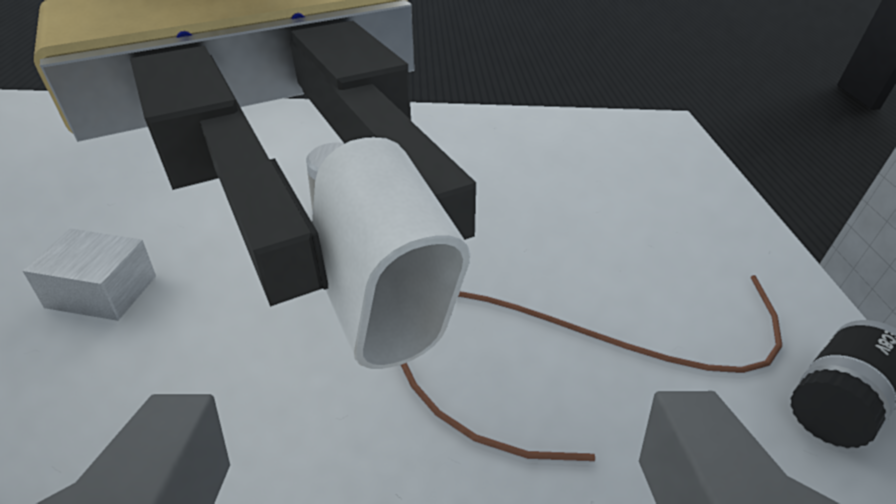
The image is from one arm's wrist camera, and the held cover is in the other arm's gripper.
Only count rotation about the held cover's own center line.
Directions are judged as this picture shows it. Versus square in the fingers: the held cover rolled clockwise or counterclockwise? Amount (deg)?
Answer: Clockwise, 10.2°
